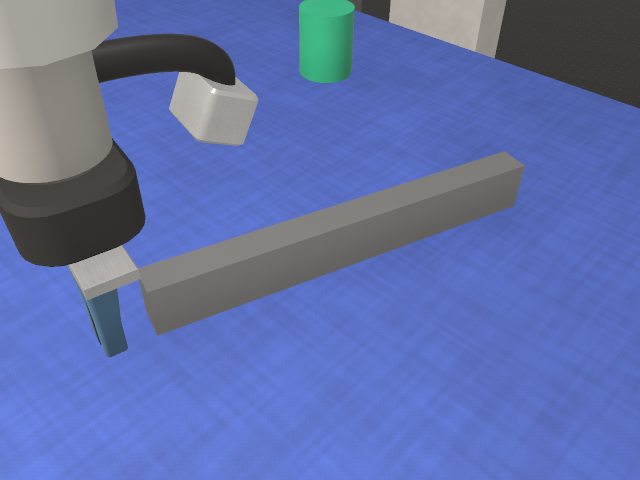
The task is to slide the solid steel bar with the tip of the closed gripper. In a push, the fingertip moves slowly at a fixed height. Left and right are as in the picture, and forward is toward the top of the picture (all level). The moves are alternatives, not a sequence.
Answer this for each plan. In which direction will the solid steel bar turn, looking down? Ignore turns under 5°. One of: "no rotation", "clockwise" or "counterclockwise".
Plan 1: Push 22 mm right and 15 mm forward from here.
no rotation
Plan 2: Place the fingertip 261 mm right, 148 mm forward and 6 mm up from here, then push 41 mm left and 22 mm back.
no rotation
